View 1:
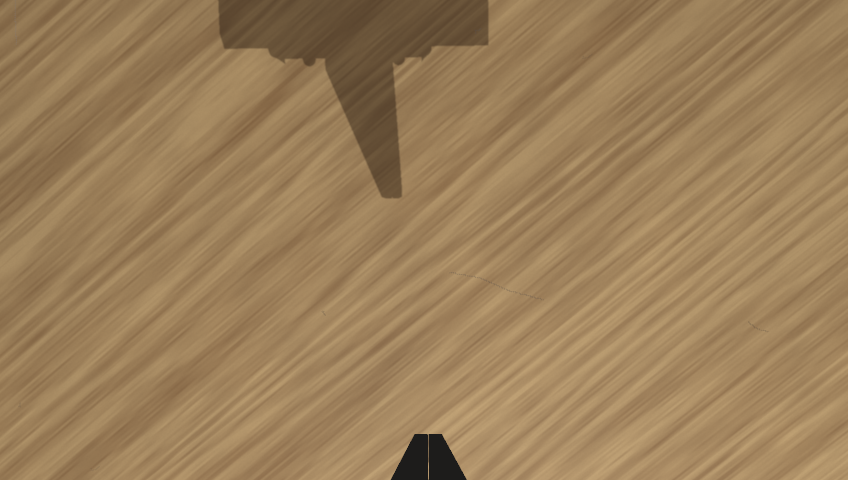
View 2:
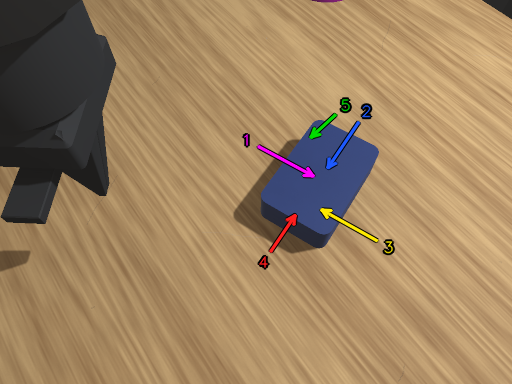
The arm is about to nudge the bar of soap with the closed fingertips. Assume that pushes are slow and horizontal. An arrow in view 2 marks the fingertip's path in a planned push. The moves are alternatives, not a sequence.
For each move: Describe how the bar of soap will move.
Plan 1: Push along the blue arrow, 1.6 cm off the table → It slides along with almost no turn.
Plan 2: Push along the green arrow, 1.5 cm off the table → It slides, and turns counterclockwise by about 10° (seen from above).
